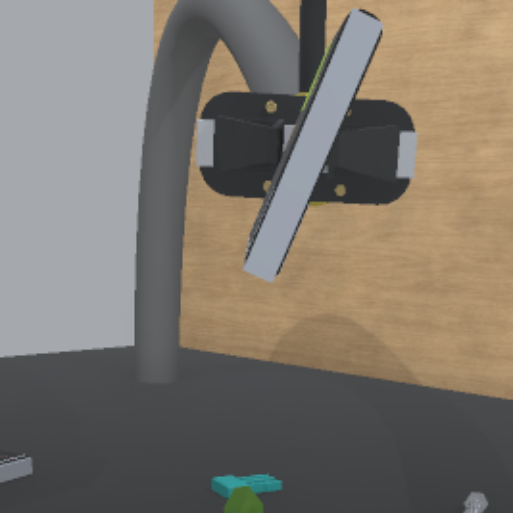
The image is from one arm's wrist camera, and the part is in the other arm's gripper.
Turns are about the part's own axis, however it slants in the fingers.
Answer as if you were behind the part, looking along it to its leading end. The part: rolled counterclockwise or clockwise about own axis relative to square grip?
counterclockwise

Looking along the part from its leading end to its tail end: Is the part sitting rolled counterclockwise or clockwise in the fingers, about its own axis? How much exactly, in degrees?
clockwise, 21 deg

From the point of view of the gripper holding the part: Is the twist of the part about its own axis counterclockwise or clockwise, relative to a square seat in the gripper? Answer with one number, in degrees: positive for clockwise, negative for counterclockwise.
-21

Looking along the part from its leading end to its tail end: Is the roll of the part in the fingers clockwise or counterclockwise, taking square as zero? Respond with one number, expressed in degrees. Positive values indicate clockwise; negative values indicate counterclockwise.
21
